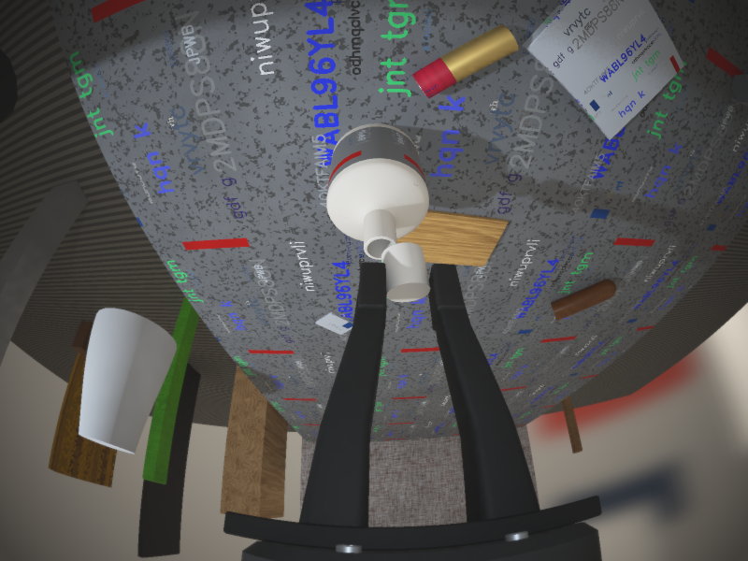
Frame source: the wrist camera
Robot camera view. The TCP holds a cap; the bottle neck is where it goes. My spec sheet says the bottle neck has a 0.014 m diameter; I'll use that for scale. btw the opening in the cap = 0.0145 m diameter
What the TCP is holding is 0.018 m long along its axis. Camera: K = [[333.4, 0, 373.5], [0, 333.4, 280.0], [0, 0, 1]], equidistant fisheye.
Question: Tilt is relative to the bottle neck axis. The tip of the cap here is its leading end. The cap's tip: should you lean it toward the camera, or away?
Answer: away
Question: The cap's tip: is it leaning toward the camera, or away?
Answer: toward
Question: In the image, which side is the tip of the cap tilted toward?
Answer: Left
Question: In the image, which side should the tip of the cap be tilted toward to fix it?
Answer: Right
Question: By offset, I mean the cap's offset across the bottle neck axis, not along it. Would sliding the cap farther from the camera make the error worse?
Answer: Yes
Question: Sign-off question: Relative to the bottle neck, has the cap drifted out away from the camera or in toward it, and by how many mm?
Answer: Out away from the camera, 1.1 mm
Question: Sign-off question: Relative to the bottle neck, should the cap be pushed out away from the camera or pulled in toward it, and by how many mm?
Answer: In toward the camera, 1.1 mm
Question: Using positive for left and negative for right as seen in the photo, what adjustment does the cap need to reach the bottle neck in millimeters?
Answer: +8.5 mm
